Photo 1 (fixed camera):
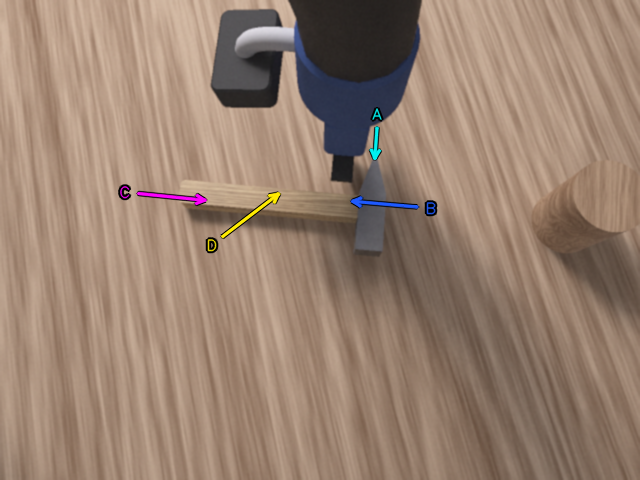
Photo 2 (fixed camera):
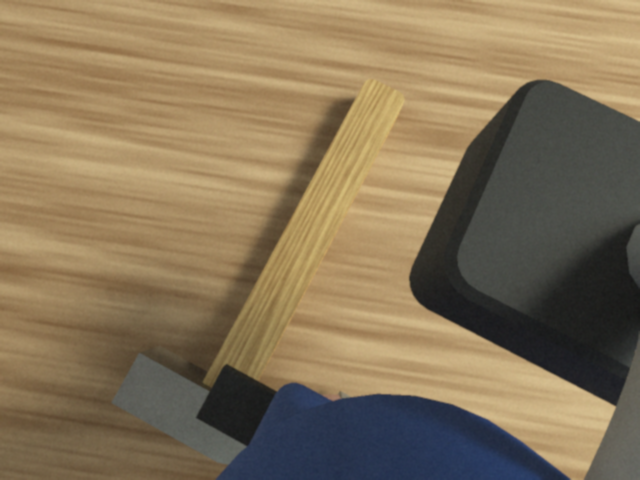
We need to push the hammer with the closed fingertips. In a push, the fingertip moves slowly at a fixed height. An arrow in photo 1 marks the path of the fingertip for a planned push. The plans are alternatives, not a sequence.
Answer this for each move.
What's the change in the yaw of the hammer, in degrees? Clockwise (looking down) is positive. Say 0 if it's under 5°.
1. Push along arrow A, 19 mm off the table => 0
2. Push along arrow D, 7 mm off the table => 19
